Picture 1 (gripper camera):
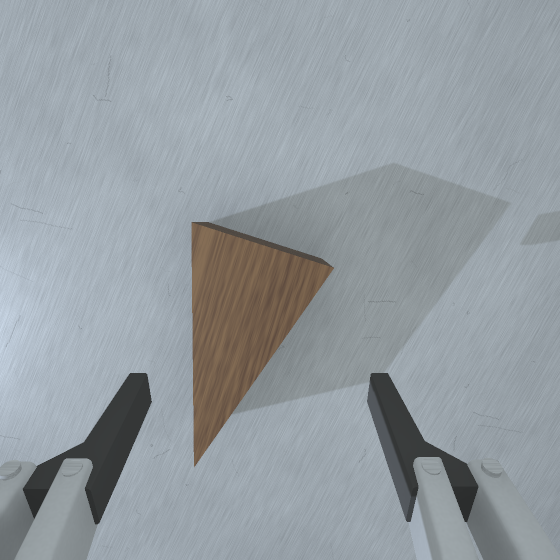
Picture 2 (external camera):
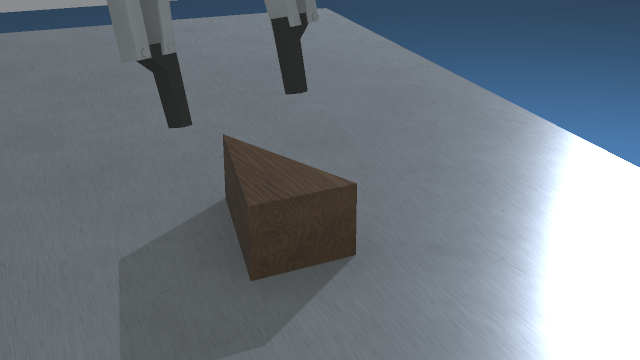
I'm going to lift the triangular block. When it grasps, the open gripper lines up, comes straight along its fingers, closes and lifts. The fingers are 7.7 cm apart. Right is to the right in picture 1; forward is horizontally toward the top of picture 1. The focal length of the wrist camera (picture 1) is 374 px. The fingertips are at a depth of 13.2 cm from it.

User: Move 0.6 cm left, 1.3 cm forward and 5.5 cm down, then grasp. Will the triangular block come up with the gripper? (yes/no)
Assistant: yes
